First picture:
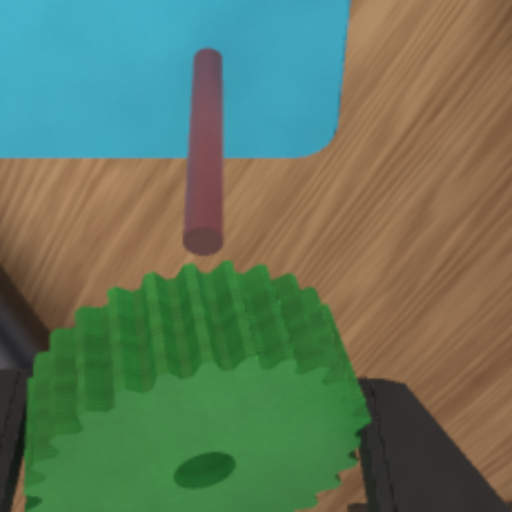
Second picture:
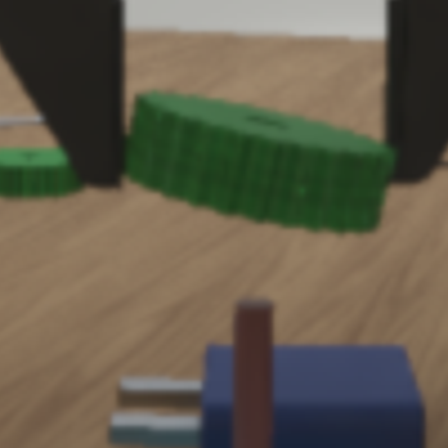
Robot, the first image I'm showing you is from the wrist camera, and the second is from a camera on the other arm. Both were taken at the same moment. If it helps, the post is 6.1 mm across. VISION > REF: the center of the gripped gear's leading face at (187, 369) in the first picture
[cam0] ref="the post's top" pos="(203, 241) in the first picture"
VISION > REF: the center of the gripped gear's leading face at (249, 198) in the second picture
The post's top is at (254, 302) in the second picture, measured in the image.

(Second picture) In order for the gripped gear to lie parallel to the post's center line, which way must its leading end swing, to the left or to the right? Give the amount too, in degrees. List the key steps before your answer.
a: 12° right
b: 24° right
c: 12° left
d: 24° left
Leading end at (249, 198)
10 mm back along its center line: (263, 132)
If it were straight, that would be at (250, 131)
The difference has a component of 13.7 px to the right
At about 6.83 px/mm, that's 13.7 / 6.83 = 2.0 mm
Its tail end leans asin(2.0 / 10) = 12° that way, so its leading end points to the left
Answer: a
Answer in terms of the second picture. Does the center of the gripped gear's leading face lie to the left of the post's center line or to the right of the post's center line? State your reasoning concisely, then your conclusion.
Leading end at (249, 198), post at (254, 302)
Gap along the axis ≈ 16.8 mm
Pushed straight on, it lands at (247, 308)
Its miss has a component of 6.6 px to the left
Scale that way ≈ 6.66 px/mm
Offset = 6.6 / 6.66 = 1.0 mm
Answer: Left
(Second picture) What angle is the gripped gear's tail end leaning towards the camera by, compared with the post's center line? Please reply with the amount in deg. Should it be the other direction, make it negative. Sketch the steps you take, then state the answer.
If it were straight, the gripped gear would be seen about 78° from end-on
It's seen about 81° from end-on
Its tail end leans 81 - 78 = 3° further from the camera, so its leading end points nearer to the camera
Answer: -3
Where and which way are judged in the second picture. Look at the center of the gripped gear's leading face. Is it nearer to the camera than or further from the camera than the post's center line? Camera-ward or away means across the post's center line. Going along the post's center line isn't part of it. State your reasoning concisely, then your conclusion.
The second picture: leading end at (249, 198), post at (254, 302)
The first picture: leading end at (187, 369), post at (203, 241)
Let g be the gap along the axis, d the offset away from the second picture's camera, and s the offset to the right in the second picture
s ≈ -1.0 mm
In the second picture it looks 15.3 mm out along the axis: 0.96 g + 0.26 d = 15.3
In the first picture it looks 15.0 mm out along the axis: 0.77 g - 0.64 d + 0.1 s = 15.0
Solving: g = 16.8 mm, d = -3.3 mm
Answer: Nearer
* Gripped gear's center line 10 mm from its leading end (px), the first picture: (202, 454)
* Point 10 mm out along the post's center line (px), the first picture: (201, 303)
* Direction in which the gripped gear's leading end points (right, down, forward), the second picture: [-0.21, 0.98, 0.04]
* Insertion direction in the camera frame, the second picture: [-0.01, 1.00, 0.08]
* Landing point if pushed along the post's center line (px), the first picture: (192, 257)
